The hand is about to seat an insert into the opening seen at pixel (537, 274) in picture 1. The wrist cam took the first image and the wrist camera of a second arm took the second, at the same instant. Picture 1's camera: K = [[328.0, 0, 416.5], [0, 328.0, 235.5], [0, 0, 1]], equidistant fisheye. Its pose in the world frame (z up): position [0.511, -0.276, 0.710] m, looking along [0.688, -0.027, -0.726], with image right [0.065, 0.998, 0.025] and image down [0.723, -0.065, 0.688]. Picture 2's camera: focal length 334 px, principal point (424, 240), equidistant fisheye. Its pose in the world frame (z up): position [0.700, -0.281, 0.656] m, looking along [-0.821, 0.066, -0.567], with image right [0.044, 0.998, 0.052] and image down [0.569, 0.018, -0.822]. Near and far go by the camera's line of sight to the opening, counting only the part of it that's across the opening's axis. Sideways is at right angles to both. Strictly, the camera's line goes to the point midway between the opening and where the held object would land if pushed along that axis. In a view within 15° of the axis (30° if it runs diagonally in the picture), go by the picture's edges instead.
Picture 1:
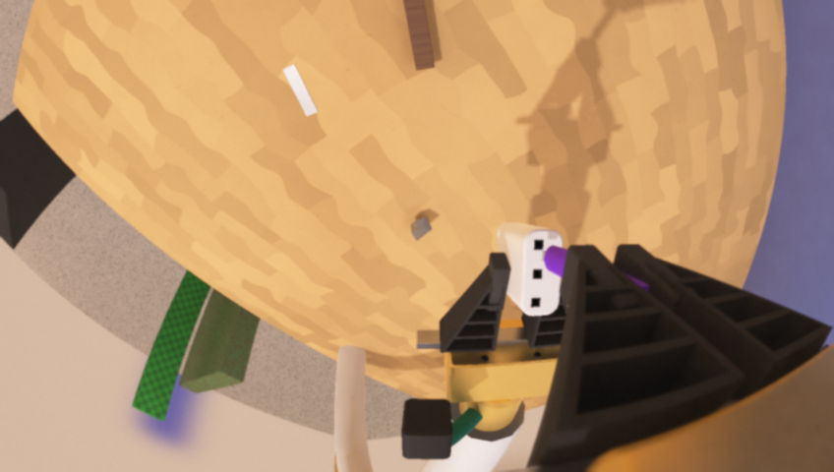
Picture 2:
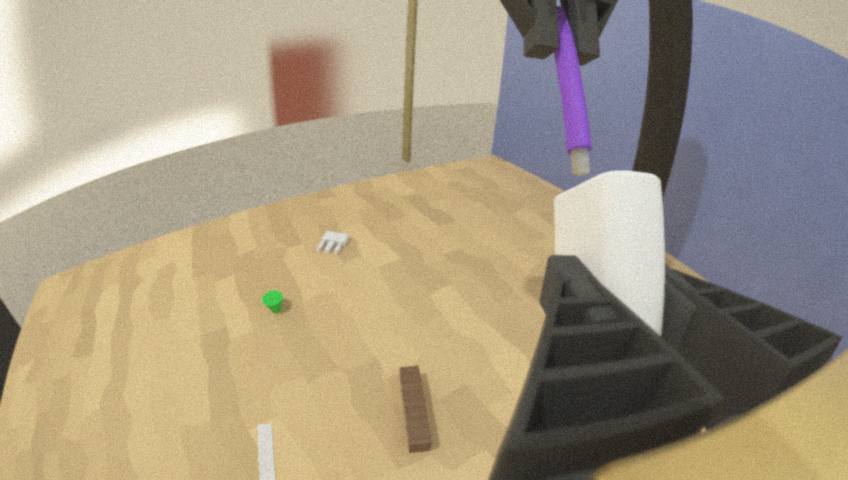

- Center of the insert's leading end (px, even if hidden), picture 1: (545, 255)
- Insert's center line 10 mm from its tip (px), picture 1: (554, 259)
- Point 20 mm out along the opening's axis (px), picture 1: (554, 284)
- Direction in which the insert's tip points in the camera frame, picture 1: [0.02, -0.09, 1.00]
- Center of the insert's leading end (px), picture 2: (581, 173)
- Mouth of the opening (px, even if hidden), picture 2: (594, 187)
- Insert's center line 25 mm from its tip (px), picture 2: (573, 102)
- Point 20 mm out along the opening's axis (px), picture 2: (587, 123)
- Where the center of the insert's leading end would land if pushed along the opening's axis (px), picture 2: (582, 193)
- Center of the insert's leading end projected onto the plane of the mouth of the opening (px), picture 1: (540, 253)
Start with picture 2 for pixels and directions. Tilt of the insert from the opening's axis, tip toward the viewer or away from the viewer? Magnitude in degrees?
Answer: 0.0°
